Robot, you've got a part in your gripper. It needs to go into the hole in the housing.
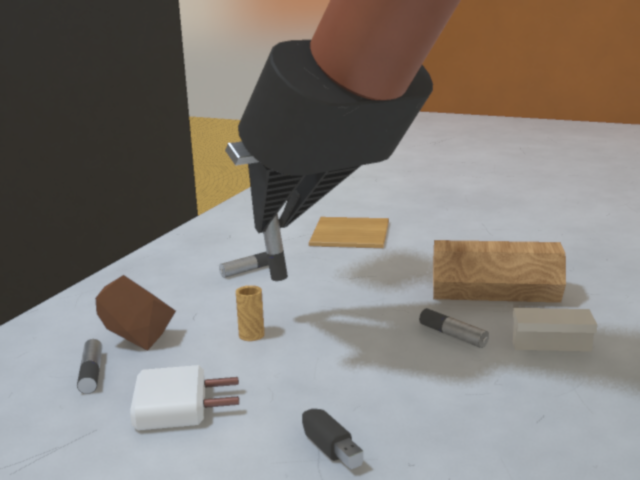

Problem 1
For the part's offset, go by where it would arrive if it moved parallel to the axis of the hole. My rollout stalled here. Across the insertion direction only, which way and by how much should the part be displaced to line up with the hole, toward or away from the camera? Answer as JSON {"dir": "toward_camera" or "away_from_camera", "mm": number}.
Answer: {"dir": "toward_camera", "mm": 14}

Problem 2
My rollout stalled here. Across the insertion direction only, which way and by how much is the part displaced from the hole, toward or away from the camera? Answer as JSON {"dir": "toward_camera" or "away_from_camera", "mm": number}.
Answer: {"dir": "away_from_camera", "mm": 14}

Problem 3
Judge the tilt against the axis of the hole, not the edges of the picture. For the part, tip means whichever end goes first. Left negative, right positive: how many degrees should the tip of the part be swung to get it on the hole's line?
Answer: -6°

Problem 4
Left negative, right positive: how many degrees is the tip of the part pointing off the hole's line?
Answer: 6°

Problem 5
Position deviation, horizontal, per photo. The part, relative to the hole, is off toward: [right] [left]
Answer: Right

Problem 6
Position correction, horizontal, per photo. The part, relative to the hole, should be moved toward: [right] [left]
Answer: Left

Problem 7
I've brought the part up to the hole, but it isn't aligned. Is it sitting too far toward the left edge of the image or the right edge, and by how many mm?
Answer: The right edge, 19 mm
